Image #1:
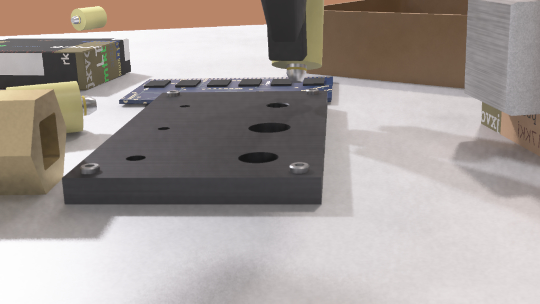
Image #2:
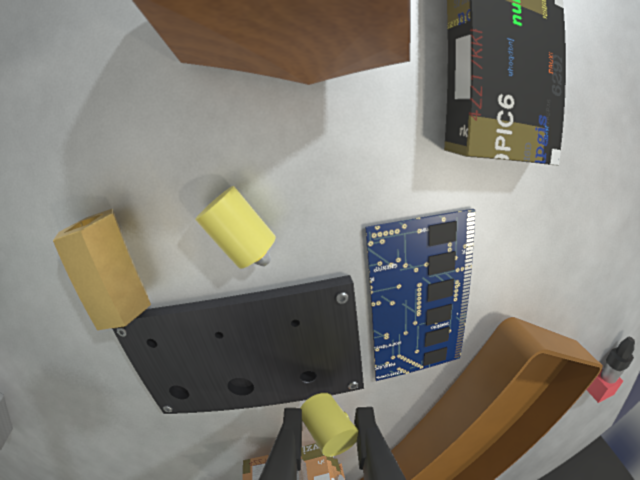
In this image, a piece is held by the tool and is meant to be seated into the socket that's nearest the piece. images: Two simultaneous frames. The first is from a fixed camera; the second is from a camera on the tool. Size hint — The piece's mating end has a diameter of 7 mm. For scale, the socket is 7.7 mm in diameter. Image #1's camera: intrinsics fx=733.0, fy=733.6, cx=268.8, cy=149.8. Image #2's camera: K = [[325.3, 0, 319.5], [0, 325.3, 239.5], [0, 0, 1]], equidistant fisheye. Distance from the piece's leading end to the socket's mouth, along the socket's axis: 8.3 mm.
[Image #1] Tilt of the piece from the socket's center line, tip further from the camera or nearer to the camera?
Nearer
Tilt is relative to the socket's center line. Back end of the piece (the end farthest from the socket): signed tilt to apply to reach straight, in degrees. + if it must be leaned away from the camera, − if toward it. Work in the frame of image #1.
-19°
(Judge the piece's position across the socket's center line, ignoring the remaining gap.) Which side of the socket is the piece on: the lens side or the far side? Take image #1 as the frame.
the lens side
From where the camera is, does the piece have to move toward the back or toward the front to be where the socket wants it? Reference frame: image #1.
back
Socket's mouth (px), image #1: (277, 105)
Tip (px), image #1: (296, 81)
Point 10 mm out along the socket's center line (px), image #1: (276, 77)
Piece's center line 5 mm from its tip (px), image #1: (296, 67)
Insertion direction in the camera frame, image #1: [0.03, 0.96, 0.27]
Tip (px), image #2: (310, 398)
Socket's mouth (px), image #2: (308, 377)
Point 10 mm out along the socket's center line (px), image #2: (310, 392)
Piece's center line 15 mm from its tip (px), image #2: (325, 420)
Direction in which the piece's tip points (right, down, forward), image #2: [-0.45, -0.32, 0.83]
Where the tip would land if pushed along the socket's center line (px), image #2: (309, 386)
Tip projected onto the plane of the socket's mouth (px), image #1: (296, 105)
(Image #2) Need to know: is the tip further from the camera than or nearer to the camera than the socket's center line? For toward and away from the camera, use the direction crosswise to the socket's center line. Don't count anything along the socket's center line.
Further
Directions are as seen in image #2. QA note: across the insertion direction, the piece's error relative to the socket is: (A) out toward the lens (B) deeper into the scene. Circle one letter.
B
